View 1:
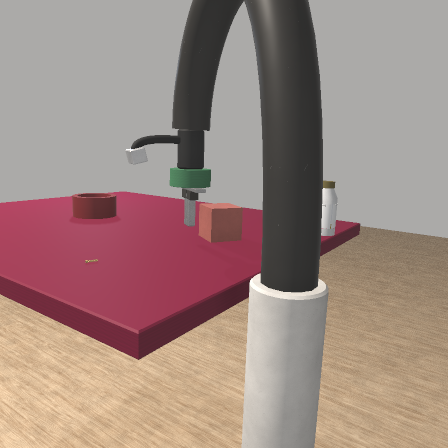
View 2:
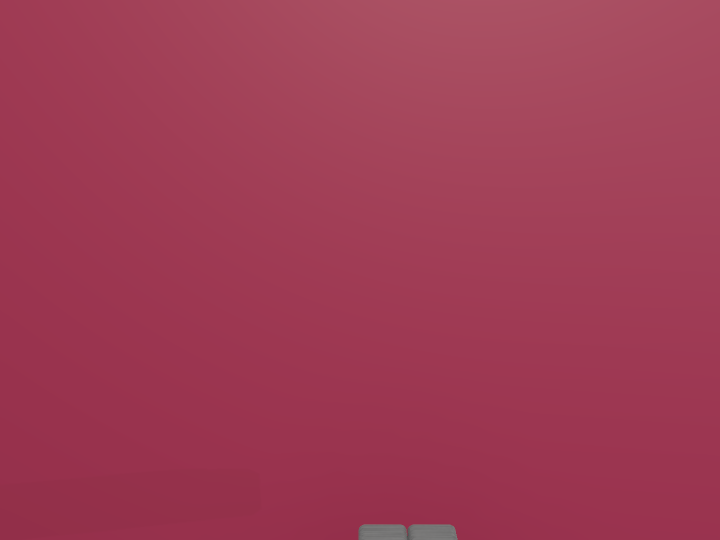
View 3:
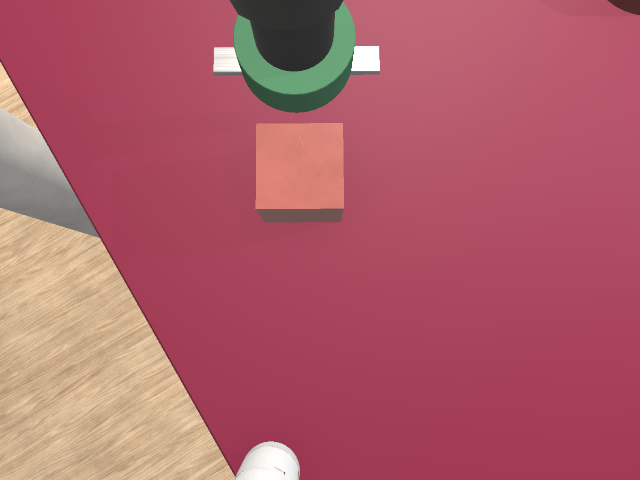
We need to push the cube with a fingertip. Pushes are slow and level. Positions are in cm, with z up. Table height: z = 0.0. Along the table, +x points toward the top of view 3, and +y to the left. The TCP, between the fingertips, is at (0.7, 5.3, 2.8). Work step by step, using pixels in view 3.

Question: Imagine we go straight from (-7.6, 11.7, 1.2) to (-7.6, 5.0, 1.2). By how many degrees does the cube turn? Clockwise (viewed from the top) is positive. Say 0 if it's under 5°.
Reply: Center of mass: (301, 176)
Path: (219, 208) to (304, 208)
Looking along the push, its line passes 2.1 cm right of the center of mass.
Pushing on the right turns it counterclockwise.
Answer: -47
